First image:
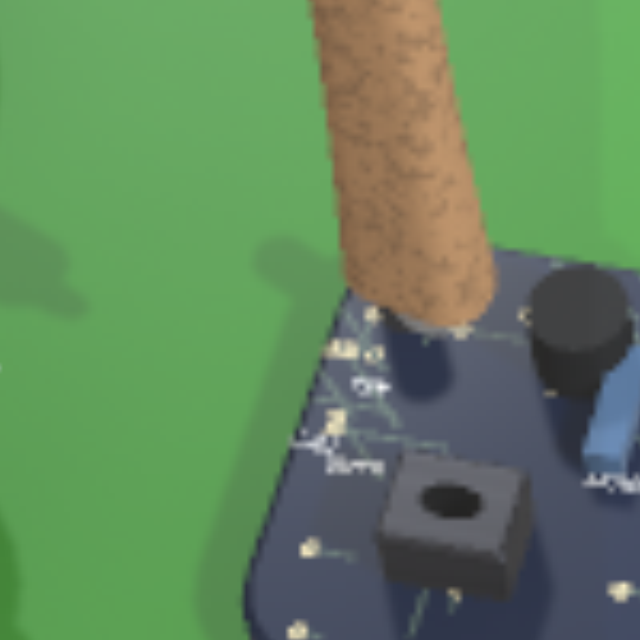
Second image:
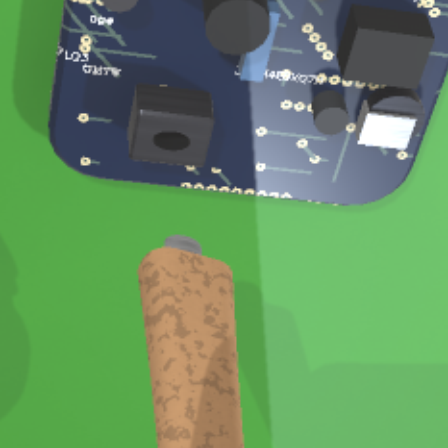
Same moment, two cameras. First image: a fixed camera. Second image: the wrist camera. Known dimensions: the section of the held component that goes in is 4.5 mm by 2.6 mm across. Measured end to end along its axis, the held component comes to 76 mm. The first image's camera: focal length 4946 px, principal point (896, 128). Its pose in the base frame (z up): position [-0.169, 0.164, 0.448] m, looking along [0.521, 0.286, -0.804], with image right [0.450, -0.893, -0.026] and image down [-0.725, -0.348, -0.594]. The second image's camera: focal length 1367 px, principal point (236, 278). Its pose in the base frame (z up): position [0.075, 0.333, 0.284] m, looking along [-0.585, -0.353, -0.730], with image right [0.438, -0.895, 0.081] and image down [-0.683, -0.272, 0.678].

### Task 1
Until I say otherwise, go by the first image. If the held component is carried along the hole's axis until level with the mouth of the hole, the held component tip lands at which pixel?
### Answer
(457, 484)
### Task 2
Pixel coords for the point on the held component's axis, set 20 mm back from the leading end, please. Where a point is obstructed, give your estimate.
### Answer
(398, 147)
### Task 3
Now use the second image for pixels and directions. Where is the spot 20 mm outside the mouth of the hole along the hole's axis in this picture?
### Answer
(179, 246)
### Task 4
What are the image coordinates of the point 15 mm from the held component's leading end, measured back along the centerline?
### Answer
(191, 337)
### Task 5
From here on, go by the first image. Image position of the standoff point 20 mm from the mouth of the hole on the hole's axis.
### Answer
(423, 346)
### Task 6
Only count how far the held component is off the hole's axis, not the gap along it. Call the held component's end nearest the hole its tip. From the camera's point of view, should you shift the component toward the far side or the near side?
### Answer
The near side
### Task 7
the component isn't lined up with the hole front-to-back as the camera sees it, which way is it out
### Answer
back, away from the camera
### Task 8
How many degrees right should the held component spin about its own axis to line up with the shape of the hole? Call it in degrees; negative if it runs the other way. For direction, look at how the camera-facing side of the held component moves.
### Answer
13
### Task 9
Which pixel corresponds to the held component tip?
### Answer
(427, 318)
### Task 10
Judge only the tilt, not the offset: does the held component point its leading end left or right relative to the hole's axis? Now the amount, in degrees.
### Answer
0 degrees
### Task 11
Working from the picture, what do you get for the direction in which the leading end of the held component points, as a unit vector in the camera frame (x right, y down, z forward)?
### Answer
[0.02, 0.59, 0.80]
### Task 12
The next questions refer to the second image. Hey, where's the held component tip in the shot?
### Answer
(182, 244)
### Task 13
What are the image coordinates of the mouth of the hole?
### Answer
(171, 141)
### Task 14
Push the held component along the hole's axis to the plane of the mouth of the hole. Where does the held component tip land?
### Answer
(173, 131)
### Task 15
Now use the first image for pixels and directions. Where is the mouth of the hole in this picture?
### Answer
(451, 501)
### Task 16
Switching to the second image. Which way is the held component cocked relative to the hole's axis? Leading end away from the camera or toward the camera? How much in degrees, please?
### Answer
0 degrees
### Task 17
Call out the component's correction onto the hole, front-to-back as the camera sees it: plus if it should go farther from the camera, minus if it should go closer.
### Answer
+1 mm
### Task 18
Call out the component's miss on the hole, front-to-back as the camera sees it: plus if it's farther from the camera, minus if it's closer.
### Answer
-1 mm
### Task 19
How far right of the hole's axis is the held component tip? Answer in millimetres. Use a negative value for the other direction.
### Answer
0
